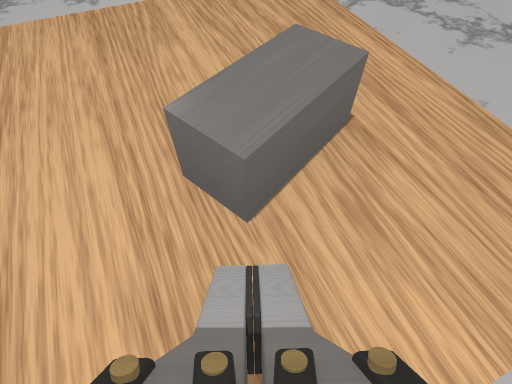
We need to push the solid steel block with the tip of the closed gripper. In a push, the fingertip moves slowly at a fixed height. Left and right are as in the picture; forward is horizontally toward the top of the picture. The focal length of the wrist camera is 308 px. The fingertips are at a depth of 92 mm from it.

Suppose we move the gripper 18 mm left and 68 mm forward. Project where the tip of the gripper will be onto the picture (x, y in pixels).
(212, 132)

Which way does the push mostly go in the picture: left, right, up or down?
up

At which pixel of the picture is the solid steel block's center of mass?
(273, 115)

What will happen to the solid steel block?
It slides, and turns clockwise by about 25° (seen from above).

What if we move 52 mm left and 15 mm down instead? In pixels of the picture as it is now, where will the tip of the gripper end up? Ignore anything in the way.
(99, 304)

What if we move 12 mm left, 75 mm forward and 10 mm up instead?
(224, 102)
